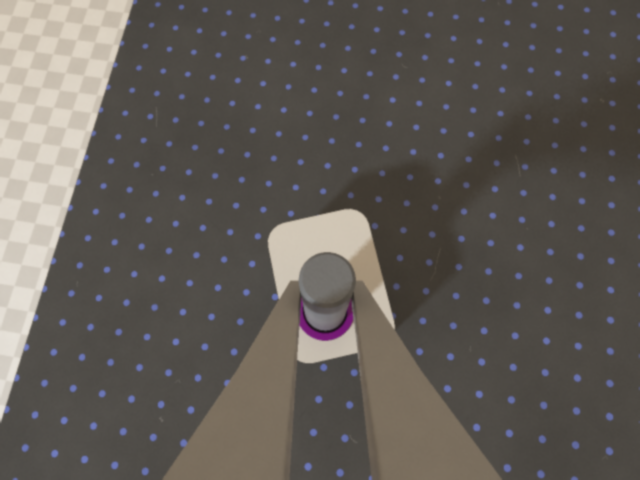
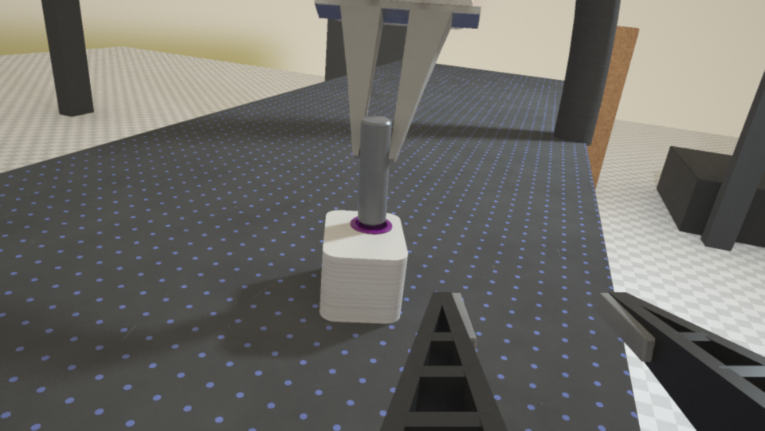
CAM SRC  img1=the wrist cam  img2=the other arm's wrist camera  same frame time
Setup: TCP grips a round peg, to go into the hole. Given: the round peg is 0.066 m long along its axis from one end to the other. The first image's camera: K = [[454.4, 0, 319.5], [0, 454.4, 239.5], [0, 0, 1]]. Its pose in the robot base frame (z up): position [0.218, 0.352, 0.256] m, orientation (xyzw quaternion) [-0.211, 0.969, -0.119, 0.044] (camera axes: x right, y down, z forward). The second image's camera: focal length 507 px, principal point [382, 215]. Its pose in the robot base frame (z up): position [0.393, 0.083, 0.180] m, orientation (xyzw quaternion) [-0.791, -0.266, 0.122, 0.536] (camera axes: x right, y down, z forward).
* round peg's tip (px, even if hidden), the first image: [325, 310]
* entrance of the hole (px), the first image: [325, 310]
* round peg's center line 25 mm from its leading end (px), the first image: [325, 300]
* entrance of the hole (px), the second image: [371, 223]
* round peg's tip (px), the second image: [371, 219]
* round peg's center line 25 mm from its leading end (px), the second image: [373, 184]
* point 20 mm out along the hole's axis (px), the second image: [374, 194]
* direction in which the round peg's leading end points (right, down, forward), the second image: [-0.05, 0.90, 0.44]
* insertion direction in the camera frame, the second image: [-0.09, 0.91, 0.39]
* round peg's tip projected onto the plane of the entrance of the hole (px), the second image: [371, 223]
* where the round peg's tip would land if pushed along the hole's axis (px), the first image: [325, 310]
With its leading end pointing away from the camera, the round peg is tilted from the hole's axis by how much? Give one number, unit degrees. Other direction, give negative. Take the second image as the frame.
2.6
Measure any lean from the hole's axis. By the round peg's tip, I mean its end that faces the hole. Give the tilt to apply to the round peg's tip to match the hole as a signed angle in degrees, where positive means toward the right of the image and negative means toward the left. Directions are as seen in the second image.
-2.4°
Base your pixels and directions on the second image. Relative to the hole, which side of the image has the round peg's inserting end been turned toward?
Right
